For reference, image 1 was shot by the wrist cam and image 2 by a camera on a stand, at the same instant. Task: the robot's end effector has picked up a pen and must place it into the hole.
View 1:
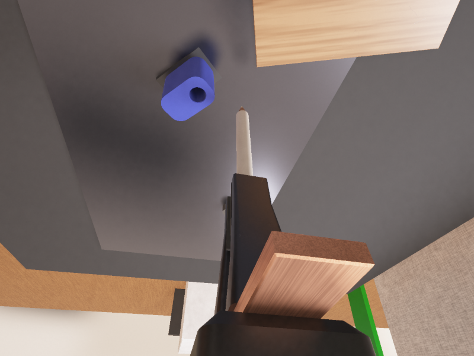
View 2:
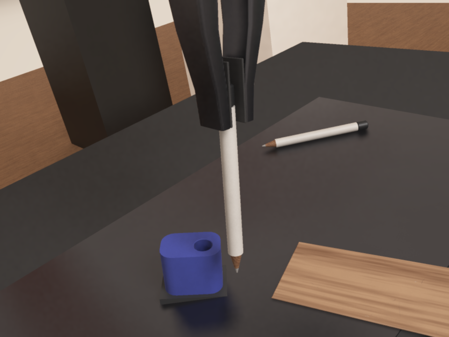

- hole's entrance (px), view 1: (197, 95)
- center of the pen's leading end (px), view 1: (241, 106)
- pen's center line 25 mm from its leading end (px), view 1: (242, 123)
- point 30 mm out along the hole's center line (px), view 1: (197, 118)
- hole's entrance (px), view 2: (202, 244)
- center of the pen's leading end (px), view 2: (236, 272)
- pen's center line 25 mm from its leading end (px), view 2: (234, 237)
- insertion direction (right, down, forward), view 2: [0.05, 0.87, 0.49]
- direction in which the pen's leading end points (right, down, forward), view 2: [0.06, 0.92, 0.39]
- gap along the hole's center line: 0.2 mm
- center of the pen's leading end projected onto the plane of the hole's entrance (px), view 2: (236, 272)
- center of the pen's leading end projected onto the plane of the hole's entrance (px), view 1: (241, 106)
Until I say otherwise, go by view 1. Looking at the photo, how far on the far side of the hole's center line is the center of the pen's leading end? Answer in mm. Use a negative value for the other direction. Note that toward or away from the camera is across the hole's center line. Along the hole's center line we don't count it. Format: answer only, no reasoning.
12.6
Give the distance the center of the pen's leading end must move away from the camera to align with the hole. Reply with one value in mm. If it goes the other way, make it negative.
-12.6
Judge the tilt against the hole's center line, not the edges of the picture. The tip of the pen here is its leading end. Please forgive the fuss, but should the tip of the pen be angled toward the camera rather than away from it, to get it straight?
Yes
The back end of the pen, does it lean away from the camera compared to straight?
No
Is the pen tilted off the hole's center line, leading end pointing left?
no
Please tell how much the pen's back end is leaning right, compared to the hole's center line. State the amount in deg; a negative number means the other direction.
-4
